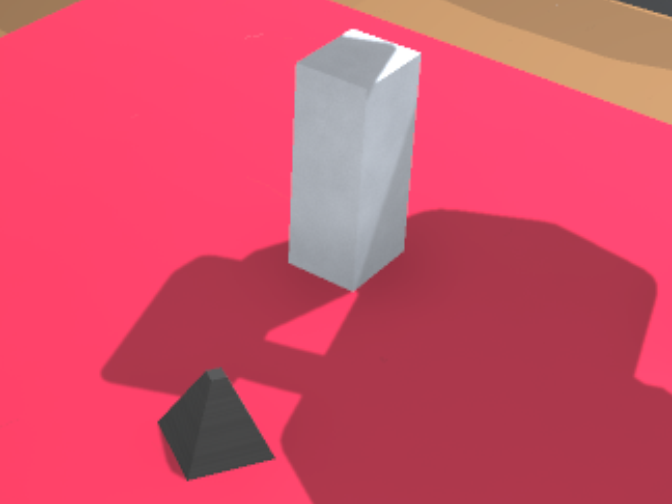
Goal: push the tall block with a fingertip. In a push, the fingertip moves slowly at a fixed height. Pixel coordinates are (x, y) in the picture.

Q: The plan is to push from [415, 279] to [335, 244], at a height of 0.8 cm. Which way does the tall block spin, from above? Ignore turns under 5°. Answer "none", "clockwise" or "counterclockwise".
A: clockwise
